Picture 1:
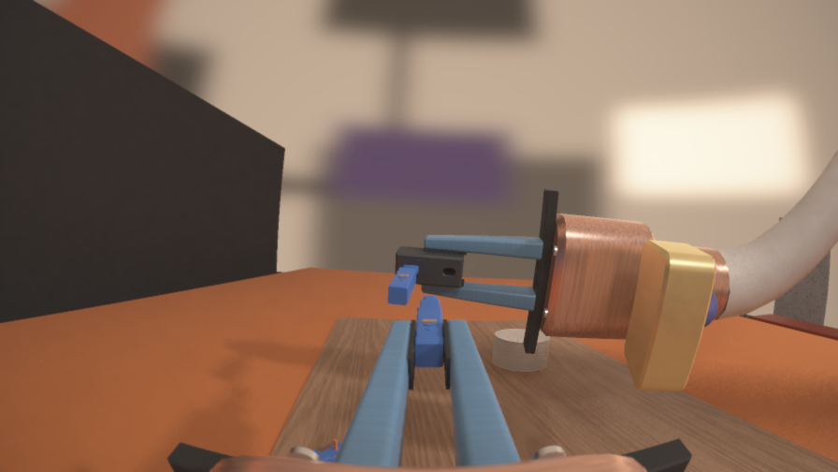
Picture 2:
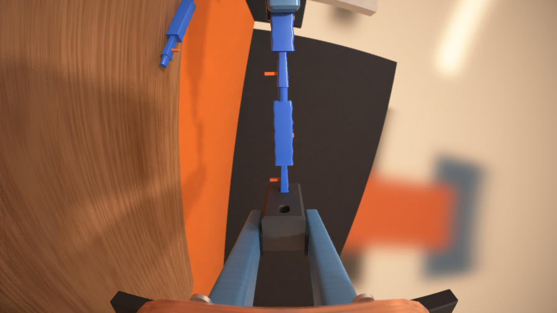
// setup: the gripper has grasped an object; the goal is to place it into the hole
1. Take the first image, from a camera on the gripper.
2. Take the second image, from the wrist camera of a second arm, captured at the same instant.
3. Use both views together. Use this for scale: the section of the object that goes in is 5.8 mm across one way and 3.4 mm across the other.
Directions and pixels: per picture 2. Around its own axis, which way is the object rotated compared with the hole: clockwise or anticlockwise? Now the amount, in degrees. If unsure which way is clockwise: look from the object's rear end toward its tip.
Anticlockwise, 5 degrees
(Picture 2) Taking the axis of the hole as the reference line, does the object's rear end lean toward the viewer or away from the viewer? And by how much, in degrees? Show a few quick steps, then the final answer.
If it were straight, the object would be seen about 88° from end-on
It's seen about 83° from end-on
Its rear end leans 88 - 83 = 5° toward the viewer, so its tip points away from the viewer
Answer: Toward, 5 degrees
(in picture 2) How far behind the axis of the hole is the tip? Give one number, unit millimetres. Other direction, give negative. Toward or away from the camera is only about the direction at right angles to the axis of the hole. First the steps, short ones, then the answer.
Picture 2: tip at [282, 100], hole at [284, 208]
Picture 1: tip at [429, 299], hole at [449, 272]
Let g be the gap along the axis, d the offset away from picture 2's camera, and s the offset to the right in picture 2
s ≈ 0.3 mm
In picture 2 it looks 40.3 mm out along the axis: 0.88 g + 0.47 d = 40.3
In picture 1 it looks -6.5 mm across the axis (right is positive): -1.0 d - 0.04 s = -6.5
Solving: g = 42.3 mm, d = 6.5 mm
Answer: 6.5
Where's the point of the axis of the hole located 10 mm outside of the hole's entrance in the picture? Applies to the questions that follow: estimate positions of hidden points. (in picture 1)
[448, 277]
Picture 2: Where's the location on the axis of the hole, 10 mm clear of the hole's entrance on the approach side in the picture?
[283, 186]
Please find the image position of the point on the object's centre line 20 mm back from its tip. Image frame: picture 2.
[282, 49]
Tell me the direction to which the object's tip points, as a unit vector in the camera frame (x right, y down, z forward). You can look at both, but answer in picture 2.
[0.02, 0.94, 0.34]
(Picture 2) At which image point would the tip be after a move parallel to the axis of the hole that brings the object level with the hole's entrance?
[284, 201]
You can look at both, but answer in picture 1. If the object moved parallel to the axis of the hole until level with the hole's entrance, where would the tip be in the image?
[436, 270]
